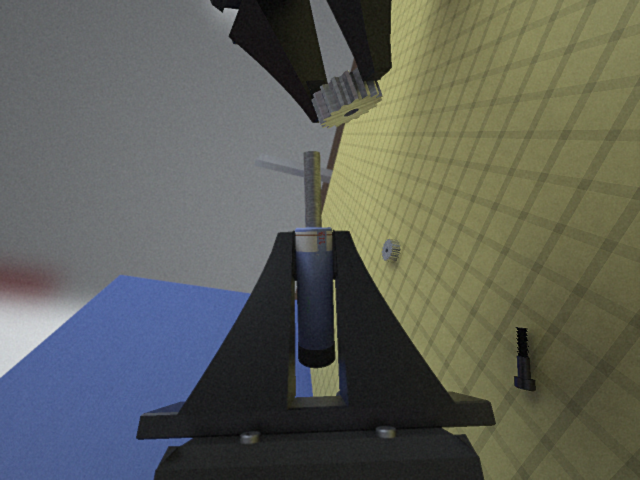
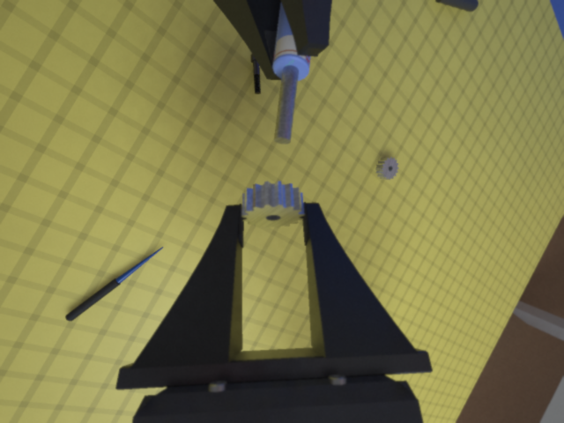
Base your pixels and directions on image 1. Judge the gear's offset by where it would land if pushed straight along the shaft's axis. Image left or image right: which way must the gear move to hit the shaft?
Image left
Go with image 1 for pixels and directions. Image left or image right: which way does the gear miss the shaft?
Image right
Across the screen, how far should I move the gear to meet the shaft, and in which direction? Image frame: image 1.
16.1 mm to the left
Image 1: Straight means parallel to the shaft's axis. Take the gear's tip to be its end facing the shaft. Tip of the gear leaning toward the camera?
No
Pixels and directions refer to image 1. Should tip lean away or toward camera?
toward
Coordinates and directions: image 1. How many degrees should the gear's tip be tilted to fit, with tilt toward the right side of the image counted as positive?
-20°
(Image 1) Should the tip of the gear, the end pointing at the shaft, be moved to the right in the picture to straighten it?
No
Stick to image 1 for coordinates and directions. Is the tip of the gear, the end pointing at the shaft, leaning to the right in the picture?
Yes
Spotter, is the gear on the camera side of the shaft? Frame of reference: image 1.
No
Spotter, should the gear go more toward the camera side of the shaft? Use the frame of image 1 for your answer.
Yes
